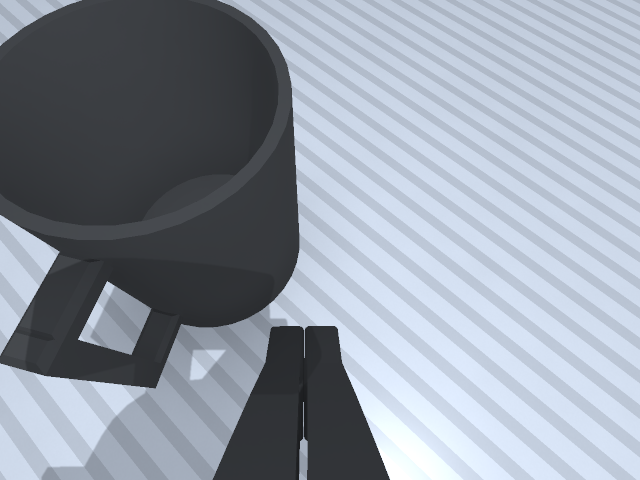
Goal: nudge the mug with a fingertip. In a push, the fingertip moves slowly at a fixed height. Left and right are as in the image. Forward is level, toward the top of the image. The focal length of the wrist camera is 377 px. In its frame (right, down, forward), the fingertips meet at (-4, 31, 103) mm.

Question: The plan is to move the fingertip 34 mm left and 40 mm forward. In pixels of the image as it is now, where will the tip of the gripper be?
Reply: (199, 219)

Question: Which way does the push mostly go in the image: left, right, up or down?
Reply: up

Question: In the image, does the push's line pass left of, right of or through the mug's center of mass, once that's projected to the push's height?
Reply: Through it

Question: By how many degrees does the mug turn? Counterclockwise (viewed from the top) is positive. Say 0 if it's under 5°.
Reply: 0
